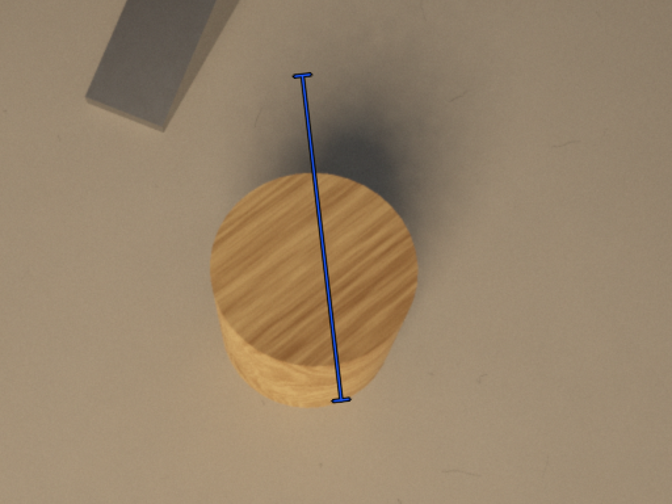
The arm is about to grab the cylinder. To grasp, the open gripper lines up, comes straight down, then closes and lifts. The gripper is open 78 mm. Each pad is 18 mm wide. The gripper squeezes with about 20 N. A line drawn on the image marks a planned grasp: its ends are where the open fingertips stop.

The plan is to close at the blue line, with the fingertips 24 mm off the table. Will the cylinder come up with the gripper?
Yes.
